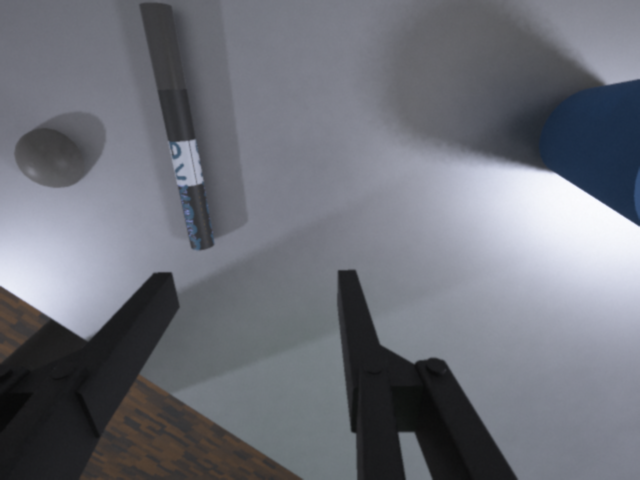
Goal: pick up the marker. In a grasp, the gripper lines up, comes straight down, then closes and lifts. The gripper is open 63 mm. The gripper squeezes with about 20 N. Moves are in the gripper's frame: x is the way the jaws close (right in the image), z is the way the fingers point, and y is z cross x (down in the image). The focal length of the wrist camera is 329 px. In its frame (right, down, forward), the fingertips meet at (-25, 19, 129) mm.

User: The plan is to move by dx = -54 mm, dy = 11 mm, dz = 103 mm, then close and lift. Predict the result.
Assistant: It's held firmly, and lifts cleanly.

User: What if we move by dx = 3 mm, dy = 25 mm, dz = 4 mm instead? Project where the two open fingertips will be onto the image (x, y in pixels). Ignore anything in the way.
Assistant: (197, 333) and (342, 330)

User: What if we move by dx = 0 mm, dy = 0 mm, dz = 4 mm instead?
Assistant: (179, 285) and (336, 283)
